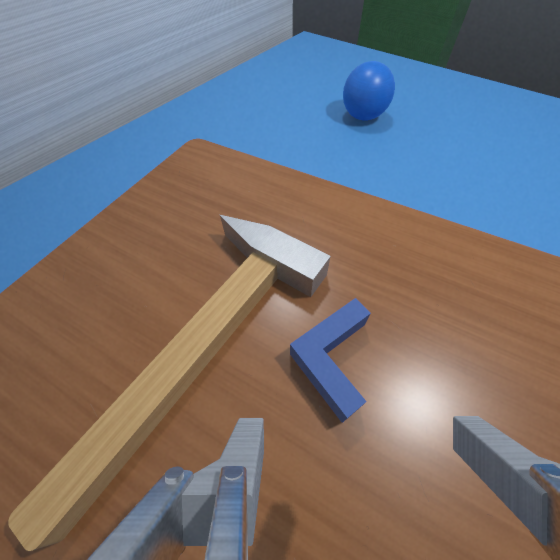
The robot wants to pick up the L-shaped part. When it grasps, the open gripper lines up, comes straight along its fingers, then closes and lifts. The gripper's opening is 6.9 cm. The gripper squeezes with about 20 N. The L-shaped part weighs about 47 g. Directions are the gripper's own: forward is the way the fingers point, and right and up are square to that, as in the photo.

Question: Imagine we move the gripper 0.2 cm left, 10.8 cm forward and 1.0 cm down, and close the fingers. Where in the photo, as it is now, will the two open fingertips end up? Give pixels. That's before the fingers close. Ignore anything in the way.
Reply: (272, 366) and (366, 365)

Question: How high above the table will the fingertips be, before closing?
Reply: 3.0 cm

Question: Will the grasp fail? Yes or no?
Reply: Yes

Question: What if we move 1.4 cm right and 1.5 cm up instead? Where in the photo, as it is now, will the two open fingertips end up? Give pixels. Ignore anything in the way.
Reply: (302, 394) and (493, 392)

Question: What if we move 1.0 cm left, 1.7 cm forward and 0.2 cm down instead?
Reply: (244, 416) and (406, 414)

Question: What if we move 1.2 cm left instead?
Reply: (231, 435) and (420, 433)

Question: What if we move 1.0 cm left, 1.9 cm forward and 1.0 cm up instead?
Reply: (242, 388) and (403, 386)

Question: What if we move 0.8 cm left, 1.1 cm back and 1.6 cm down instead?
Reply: (238, 500) and (446, 499)
